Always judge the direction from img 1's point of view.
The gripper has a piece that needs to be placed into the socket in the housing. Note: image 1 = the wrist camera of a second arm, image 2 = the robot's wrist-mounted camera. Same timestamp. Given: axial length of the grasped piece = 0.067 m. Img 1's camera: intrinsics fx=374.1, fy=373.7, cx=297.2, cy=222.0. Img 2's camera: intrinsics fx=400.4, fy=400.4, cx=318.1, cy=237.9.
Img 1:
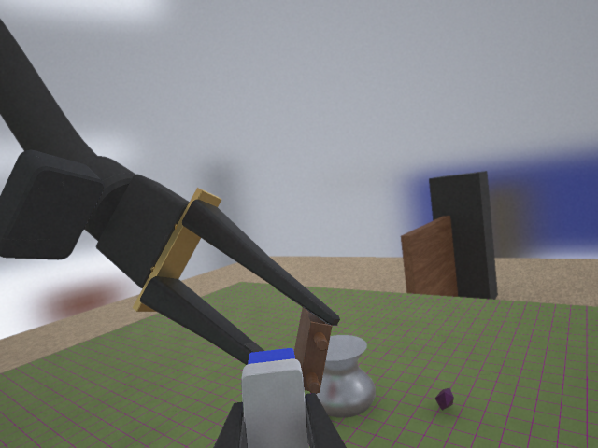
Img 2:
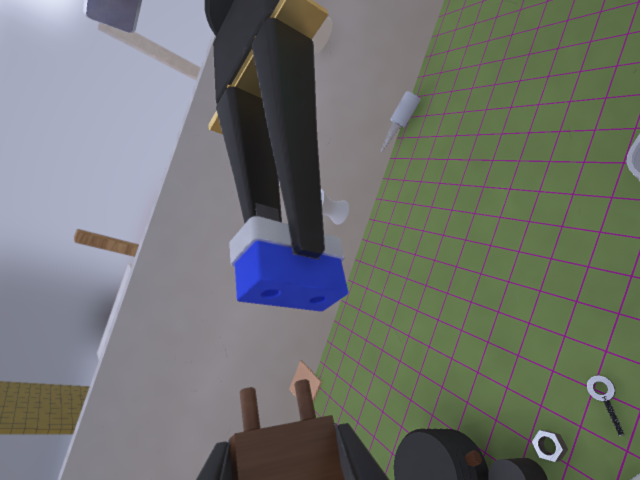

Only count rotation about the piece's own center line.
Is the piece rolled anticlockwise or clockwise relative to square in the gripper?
anticlockwise
